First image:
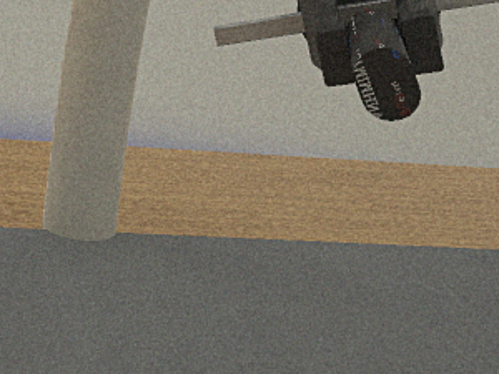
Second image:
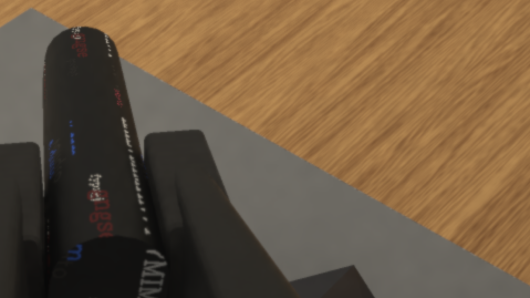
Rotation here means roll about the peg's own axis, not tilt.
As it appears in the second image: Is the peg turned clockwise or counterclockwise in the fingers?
Clockwise
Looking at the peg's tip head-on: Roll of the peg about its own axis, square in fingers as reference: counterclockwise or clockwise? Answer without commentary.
Counterclockwise
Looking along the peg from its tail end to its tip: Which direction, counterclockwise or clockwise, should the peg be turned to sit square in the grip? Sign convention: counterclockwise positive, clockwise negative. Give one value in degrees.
9
